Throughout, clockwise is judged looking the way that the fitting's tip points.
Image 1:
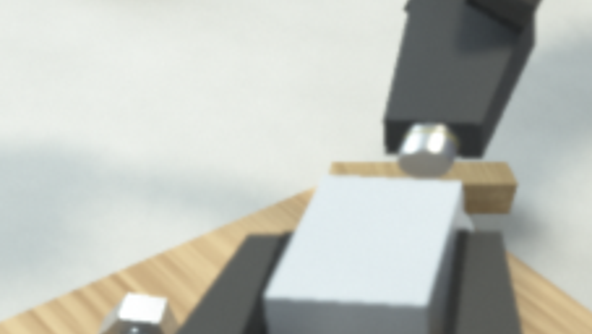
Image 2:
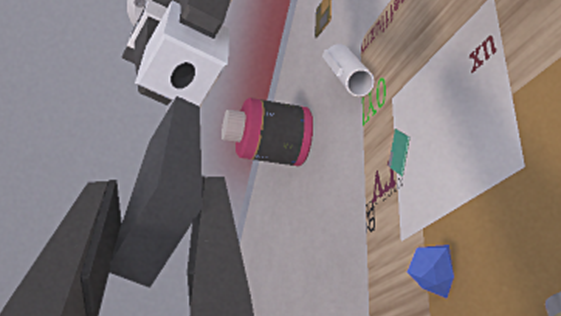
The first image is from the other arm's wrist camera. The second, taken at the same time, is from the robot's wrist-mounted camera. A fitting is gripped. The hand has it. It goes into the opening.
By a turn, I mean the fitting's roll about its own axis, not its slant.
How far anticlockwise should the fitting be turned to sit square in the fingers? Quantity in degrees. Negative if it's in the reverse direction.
31
